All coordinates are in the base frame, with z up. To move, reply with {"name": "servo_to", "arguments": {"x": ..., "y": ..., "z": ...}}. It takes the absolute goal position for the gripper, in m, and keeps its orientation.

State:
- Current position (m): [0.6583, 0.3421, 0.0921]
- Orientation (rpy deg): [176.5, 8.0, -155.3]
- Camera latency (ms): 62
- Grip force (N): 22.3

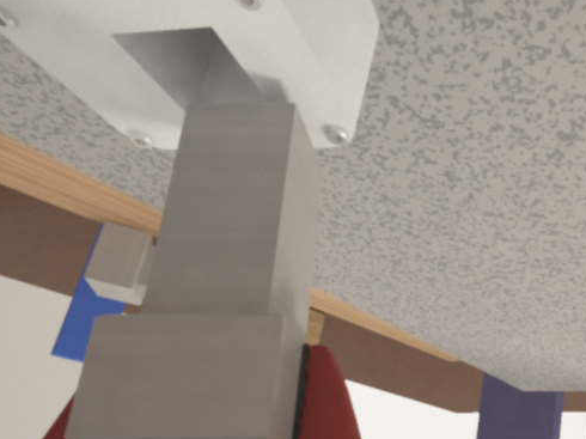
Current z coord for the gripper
0.0921
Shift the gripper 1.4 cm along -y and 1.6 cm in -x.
{"name": "servo_to", "arguments": {"x": 0.6423, "y": 0.3281, "z": 0.0921}}
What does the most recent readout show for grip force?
22.3 N
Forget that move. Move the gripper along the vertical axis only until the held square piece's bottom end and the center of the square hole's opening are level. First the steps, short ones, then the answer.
Now at [0.6583, 0.3421, 0.0921]
Move by [0.0000, 0.0000, -0.0074]
x: 0.6583 + 0.0000 = 0.6583
y: 0.3421 + 0.0000 = 0.3421
z: 0.0921 - 0.0074 = 0.0847
So: {"name": "servo_to", "arguments": {"x": 0.6583, "y": 0.3421, "z": 0.0847}}
